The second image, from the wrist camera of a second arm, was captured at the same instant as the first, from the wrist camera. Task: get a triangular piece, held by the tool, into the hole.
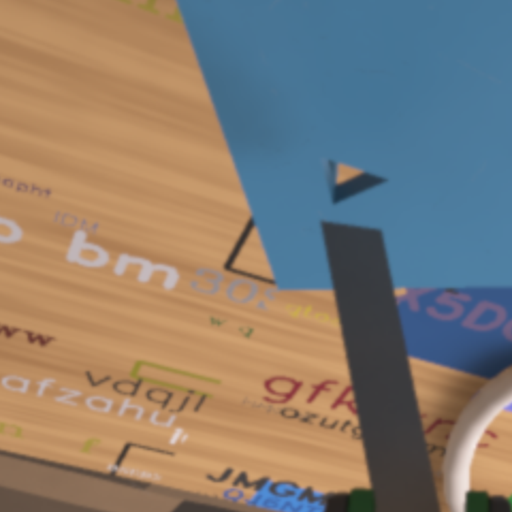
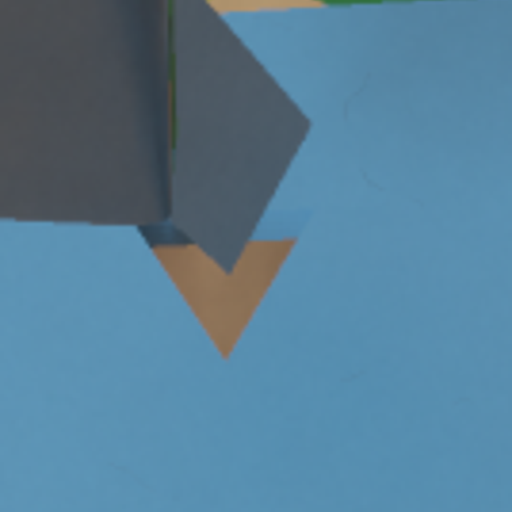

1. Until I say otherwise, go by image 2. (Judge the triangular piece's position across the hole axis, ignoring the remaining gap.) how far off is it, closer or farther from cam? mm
closer, 1.0 mm
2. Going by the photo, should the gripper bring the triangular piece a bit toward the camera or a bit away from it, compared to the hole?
A bit away from the camera, 1.0 mm.
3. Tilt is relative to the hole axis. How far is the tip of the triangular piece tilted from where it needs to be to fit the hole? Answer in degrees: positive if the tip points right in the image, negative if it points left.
+8°
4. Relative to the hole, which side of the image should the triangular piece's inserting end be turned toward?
Left
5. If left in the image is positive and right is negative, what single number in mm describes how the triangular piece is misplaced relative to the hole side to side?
-1.5 mm
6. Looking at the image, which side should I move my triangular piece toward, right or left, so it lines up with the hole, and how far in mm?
Left, 1.5 mm
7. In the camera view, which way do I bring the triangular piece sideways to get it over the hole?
To the left
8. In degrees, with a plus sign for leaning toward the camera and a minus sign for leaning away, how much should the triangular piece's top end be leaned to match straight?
-11°
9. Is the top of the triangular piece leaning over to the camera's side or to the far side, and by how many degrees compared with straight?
To the camera's side, 11 degrees.
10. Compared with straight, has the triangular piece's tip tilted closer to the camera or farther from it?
Farther from the camera.
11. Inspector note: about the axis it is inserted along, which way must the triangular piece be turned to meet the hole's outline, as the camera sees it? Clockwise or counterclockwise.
counterclockwise
